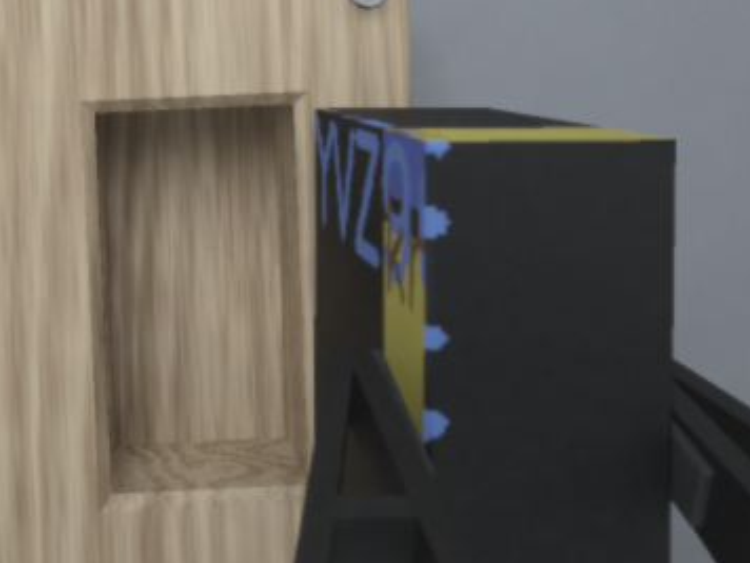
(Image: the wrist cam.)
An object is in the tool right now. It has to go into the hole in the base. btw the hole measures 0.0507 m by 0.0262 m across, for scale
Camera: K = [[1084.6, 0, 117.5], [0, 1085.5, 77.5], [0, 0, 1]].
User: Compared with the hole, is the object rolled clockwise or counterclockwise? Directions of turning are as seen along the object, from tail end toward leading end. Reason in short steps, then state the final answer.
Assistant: Across its leading end, its midline runs from [396, 458] to [398, 111]
Matched to the hole, that would run from [403, 458] to [391, 111]
So it's rolled about 2° clockwise
Answer: clockwise
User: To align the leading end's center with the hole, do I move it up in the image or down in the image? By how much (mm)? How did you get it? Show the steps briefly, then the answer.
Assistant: Leading end at [397, 286], hole at [203, 303]
Gap along the axis ≈ 1.4 mm
Pushed straight in, it lands at [394, 283]
Its miss has a component of 19.0 px up in the image
Scale that way ≈ 7.61 px/mm
Offset = 19.0 / 7.61 = 2.5 mm
Answer: down, 2.5 mm
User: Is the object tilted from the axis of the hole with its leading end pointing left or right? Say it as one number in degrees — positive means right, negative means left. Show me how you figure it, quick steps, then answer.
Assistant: Leading end at [397, 286]
30 mm back along its center line: [480, 352]
If it were straight, that would be at [476, 353]
The difference has a component of 3.8 px right
At about 9.8 px/mm, that's 3.8 / 9.8 = 0.4 mm
Its tail end leans asin(0.4 / 30) = 1° that way, so its leading end points left
Answer: -1
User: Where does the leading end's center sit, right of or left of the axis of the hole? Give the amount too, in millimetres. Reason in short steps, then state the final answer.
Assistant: Leading end at [397, 286], hole at [203, 303]
Gap along the axis ≈ 1.4 mm
Pushed straight in, it lands at [394, 283]
Its miss has a component of 191.0 px right
Scale that way ≈ 7.65 px/mm
Offset = 191.0 / 7.65 = 25.0 mm
Answer: right, 25.0 mm
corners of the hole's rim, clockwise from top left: [94, 113], [295, 104], [310, 490], [111, 499]
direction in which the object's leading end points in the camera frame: [-0.02, -0.03, 1.00]
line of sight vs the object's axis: 20°
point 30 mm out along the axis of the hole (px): [229, 374]
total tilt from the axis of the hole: 1°
